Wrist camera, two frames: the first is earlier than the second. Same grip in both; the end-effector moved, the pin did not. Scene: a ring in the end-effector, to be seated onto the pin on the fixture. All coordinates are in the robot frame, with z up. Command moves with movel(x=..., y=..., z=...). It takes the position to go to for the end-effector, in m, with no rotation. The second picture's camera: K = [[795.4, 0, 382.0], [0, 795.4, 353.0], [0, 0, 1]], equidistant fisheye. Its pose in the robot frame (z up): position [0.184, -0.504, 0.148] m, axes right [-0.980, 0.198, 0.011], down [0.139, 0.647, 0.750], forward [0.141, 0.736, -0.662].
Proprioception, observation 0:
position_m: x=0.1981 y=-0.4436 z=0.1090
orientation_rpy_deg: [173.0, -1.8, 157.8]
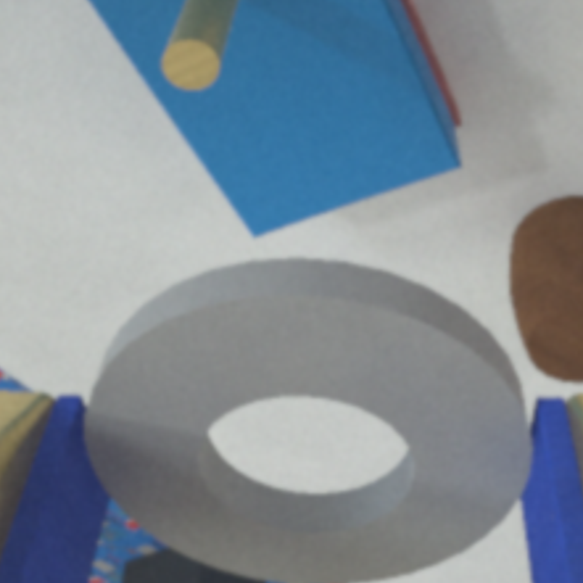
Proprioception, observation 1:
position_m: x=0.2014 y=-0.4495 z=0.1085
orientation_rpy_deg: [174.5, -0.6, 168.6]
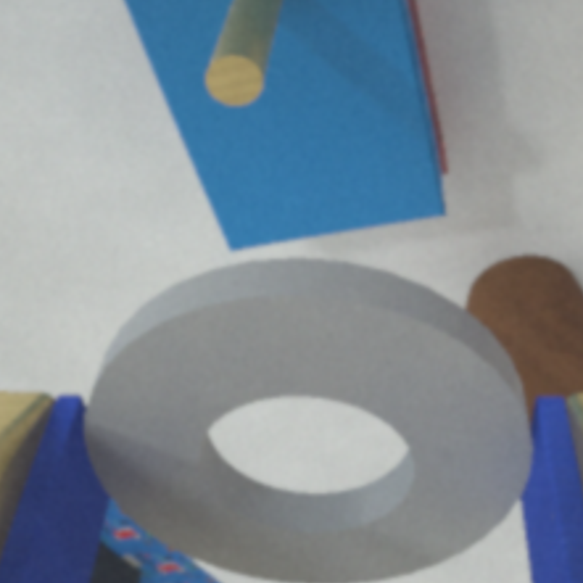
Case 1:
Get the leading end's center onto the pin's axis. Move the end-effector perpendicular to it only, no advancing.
movel(x=0.2159, y=-0.4523, z=0.1085)
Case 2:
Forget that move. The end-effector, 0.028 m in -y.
movel(x=0.2014, y=-0.4775, z=0.1085)
